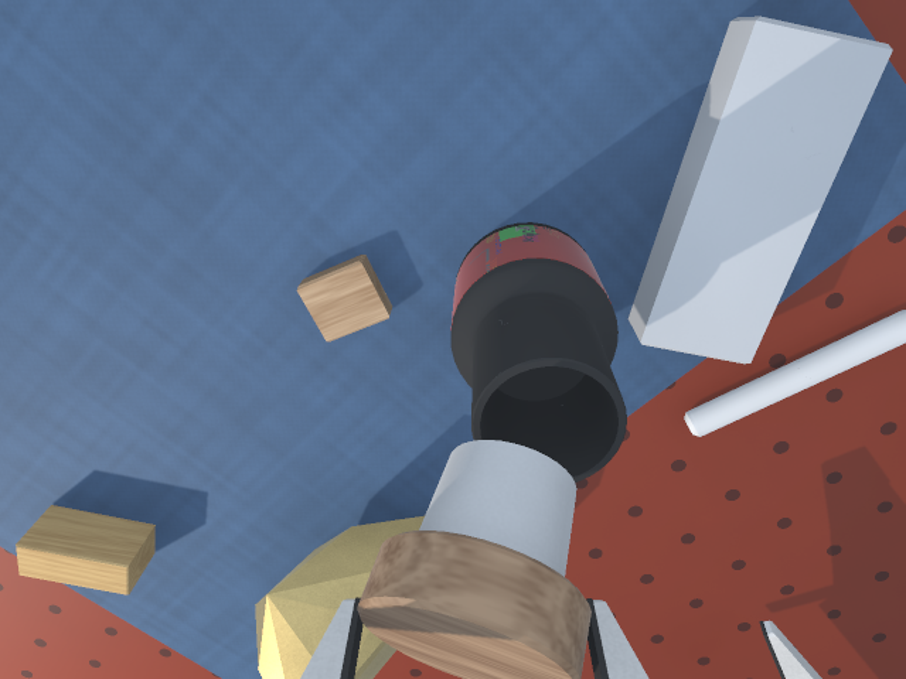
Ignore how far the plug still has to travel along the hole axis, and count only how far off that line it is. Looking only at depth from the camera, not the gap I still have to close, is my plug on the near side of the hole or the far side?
It's on the far side.
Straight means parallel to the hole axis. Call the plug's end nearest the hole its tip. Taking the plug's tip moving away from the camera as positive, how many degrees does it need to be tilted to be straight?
22°
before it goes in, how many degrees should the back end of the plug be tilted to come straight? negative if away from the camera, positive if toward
+22°
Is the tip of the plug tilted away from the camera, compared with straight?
No
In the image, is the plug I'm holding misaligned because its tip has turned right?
Yes
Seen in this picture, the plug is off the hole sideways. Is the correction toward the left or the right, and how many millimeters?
Toward the right, 9.7 mm
